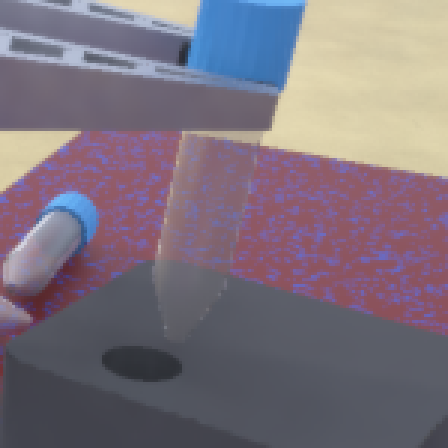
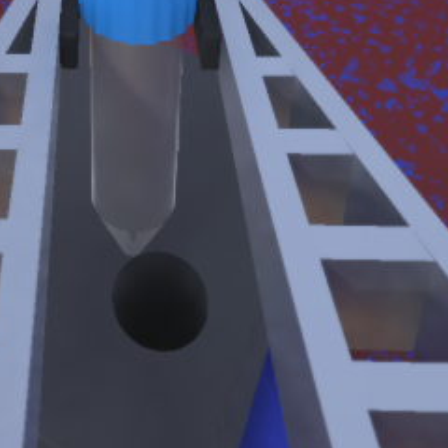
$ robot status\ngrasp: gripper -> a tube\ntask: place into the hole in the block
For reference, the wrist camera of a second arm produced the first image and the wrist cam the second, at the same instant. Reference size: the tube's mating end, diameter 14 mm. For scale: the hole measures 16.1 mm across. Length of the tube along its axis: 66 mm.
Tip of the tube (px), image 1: (175, 338)
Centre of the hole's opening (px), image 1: (141, 363)
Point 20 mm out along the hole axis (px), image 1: (156, 267)
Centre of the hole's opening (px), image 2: (160, 298)
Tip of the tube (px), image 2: (132, 246)
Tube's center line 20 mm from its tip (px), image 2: (133, 161)
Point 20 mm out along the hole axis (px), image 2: (160, 219)
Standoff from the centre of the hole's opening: 4.1 mm
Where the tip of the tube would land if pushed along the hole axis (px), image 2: (132, 261)
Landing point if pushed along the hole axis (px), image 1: (172, 357)
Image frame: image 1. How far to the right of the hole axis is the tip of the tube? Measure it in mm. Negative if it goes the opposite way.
5.8
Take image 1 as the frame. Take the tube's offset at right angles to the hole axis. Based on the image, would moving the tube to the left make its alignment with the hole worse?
No
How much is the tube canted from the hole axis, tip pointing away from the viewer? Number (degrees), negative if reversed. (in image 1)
1
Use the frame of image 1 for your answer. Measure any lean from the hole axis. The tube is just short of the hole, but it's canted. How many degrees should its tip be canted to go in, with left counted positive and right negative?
-3°
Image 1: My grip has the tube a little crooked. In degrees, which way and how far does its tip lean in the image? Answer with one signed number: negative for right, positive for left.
3°
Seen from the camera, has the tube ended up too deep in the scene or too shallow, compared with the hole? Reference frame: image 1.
Too deep
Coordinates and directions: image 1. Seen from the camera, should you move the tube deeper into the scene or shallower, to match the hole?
Shallower
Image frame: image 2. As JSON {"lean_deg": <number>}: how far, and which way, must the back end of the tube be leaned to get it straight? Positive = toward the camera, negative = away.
{"lean_deg": 3}
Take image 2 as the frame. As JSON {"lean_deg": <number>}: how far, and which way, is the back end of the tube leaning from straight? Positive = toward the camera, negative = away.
{"lean_deg": -3}
